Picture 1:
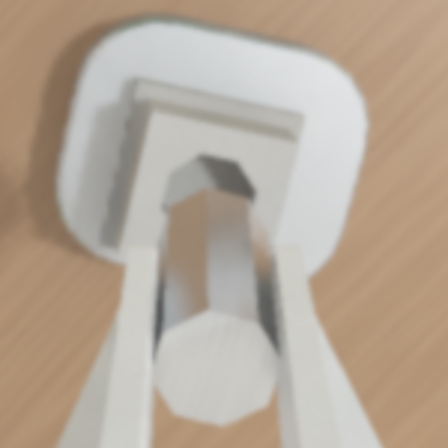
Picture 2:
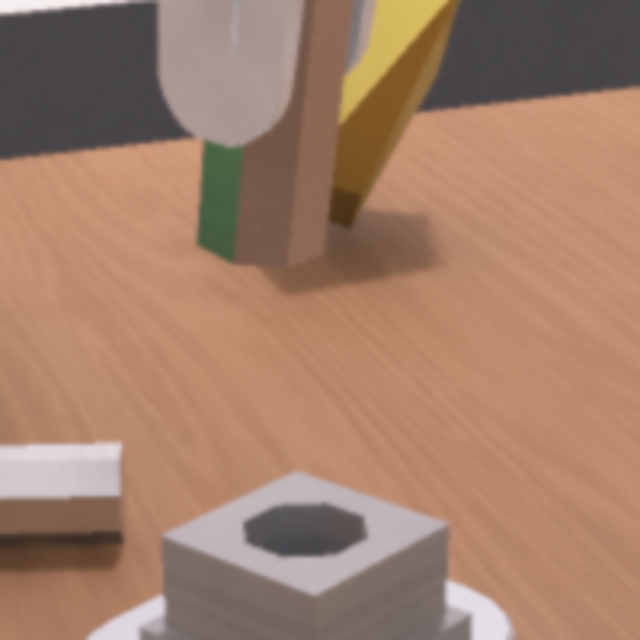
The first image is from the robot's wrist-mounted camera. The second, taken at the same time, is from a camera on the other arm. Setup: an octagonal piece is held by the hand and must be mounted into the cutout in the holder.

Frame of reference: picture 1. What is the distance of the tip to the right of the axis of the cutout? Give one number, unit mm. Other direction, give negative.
-2.3

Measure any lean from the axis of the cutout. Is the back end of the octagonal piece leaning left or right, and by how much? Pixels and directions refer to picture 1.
Left, 5°

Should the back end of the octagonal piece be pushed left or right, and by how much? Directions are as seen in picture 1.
Right, 5°

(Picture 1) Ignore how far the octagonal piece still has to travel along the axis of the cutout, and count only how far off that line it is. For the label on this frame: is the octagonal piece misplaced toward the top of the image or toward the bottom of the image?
Top

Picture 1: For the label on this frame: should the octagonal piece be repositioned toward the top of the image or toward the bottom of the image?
Bottom

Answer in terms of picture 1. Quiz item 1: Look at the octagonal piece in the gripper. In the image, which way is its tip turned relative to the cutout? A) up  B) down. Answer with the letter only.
A

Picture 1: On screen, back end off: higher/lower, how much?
Lower, 9°
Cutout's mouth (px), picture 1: [208, 200]
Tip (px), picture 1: [212, 238]
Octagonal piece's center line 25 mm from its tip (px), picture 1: [215, 348]
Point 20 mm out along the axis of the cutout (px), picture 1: [223, 241]
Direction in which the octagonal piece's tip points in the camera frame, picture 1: [0.00, -0.38, 0.93]
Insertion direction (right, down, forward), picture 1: [-0.08, -0.22, 0.97]
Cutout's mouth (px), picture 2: [305, 529]
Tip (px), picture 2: [260, 237]
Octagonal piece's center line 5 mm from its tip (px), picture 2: [264, 185]
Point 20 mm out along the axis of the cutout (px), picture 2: [304, 338]
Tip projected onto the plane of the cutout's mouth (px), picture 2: [264, 532]
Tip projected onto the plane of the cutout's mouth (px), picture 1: [192, 176]

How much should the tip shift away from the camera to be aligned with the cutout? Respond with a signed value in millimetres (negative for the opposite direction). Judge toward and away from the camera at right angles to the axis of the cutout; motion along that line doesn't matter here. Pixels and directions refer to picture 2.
0.4
